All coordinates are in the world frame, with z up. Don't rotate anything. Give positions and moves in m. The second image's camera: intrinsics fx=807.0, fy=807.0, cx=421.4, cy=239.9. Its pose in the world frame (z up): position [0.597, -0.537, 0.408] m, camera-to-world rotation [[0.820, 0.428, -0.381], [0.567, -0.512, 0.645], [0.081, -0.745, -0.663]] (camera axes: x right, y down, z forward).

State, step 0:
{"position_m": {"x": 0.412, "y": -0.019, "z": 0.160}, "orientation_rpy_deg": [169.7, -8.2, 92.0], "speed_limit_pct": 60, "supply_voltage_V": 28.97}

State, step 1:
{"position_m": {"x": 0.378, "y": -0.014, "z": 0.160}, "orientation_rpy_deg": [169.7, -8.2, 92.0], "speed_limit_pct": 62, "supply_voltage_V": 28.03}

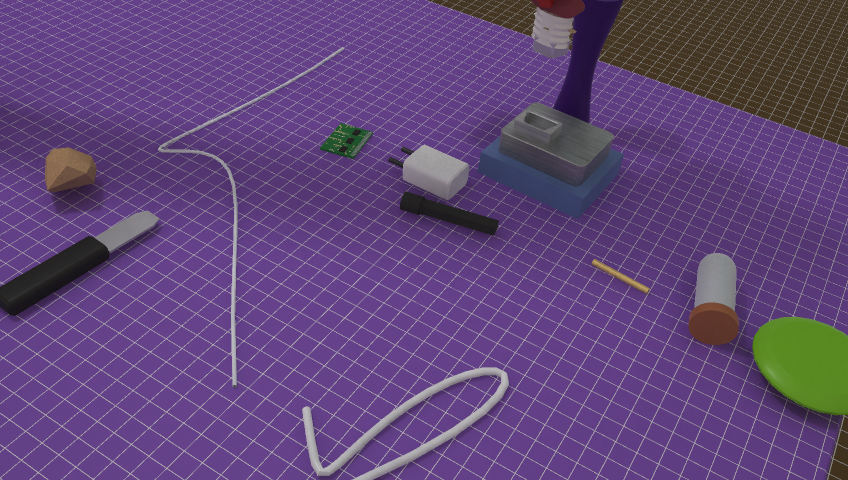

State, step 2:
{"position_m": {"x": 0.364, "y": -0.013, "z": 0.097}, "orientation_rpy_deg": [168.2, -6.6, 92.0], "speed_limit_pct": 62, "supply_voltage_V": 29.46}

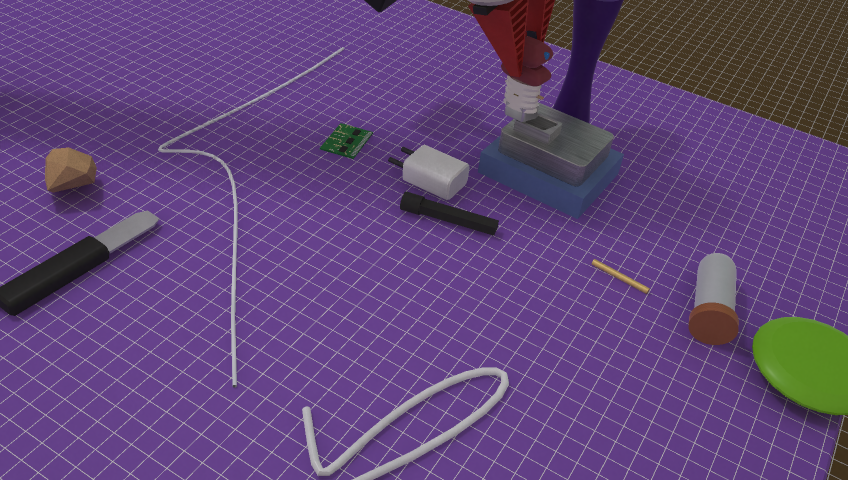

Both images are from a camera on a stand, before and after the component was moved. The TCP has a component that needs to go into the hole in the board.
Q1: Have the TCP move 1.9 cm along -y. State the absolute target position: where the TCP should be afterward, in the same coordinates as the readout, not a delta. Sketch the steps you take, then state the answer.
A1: Now at {"x": 0.364, "y": -0.013, "z": 0.097}
Move by {"x": 0.000, "y": -0.019, "z": 0.000}
x: 0.364 + 0.000 = 0.364
y: -0.013 - 0.019 = -0.032
z: 0.097 + 0.000 = 0.097
Answer: {"x": 0.364, "y": -0.032, "z": 0.097}
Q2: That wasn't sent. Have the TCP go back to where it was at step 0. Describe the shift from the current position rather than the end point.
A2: {"x": 0.048, "y": -0.006, "z": 0.063}
